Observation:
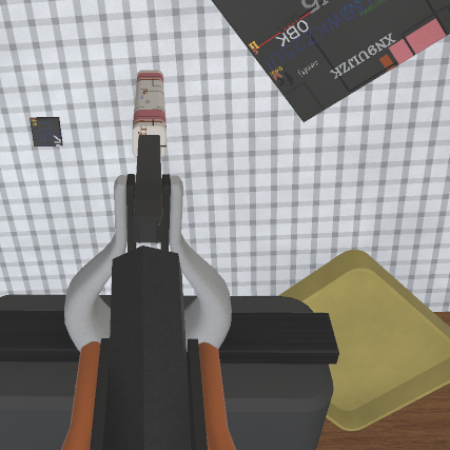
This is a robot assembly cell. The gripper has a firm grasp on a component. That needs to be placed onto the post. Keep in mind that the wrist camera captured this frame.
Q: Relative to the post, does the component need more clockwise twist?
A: Yes.
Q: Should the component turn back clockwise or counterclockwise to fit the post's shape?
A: clockwise
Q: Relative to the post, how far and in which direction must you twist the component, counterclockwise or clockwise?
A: Twist it 8° clockwise.
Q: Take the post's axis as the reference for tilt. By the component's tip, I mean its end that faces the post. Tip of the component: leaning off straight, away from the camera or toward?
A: Toward
